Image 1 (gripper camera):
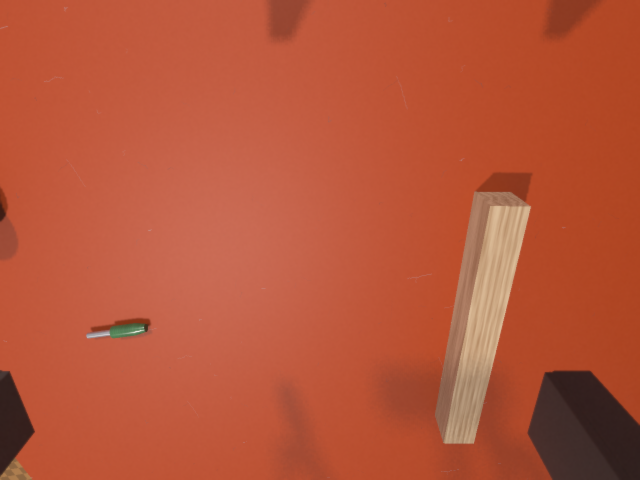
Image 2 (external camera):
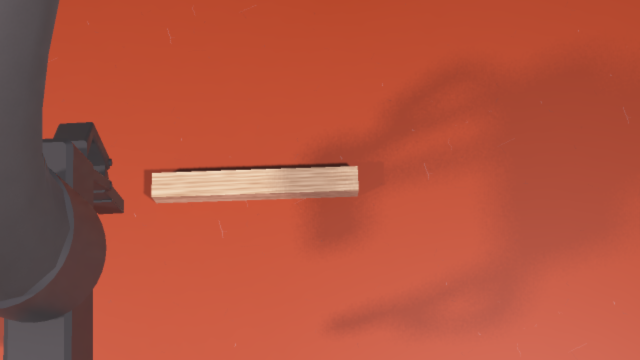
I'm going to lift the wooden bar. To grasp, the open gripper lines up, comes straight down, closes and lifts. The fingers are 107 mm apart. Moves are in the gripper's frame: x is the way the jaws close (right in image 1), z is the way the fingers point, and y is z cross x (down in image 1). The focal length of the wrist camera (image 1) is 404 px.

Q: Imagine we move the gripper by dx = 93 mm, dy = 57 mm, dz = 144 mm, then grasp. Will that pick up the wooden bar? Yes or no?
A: Yes

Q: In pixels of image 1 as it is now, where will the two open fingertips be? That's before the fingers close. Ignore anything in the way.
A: (374, 283) and (557, 283)

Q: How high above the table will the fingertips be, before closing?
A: 14 mm

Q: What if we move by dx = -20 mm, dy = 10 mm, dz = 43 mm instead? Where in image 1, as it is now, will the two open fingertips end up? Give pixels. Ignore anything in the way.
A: (62, 321) and (398, 320)

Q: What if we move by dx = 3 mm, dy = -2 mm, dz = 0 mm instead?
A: (33, 393) and (550, 394)

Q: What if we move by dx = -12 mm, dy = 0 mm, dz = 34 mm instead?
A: (61, 310) and (434, 309)
